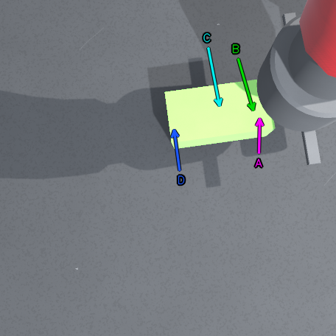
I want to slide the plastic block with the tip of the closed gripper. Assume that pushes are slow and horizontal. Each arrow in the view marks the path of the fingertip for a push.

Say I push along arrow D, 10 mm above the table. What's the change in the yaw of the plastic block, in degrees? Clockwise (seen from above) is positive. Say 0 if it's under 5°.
27
